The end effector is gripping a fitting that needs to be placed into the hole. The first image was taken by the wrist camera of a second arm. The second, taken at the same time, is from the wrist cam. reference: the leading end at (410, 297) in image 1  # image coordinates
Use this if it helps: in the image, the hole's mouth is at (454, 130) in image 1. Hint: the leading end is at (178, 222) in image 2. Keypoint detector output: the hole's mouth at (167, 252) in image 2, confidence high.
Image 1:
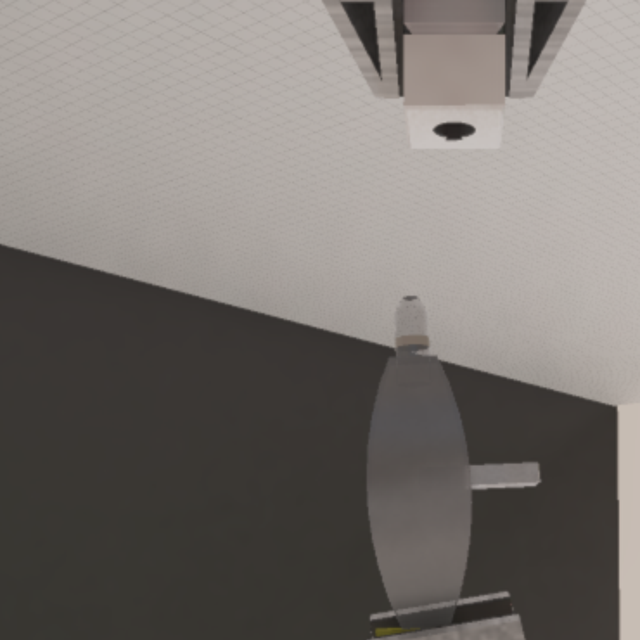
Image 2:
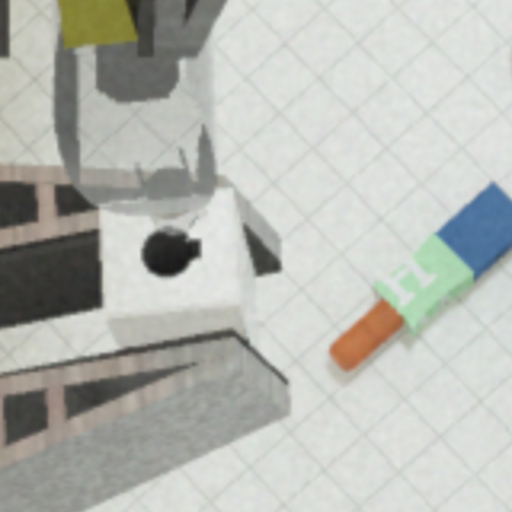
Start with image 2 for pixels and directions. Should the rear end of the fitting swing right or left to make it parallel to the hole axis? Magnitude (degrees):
Left, 1°

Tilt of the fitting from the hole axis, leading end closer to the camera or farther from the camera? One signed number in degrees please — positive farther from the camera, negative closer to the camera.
-3

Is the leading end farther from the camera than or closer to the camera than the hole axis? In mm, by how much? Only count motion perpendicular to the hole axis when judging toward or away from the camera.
Closer, 6.2 mm

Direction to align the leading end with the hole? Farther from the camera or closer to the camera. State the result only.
Farther
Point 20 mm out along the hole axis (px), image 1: (454, 292)
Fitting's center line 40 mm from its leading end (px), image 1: (425, 621)
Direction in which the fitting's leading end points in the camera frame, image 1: [-0.05, -1.00, 0.05]
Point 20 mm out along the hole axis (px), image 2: (136, 166)
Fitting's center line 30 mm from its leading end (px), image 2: (124, 44)
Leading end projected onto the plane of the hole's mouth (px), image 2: (205, 302)
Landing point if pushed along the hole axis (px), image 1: (410, 140)

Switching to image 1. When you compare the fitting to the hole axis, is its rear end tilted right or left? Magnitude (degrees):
Right, 3°

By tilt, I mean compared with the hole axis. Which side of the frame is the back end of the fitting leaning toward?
Right
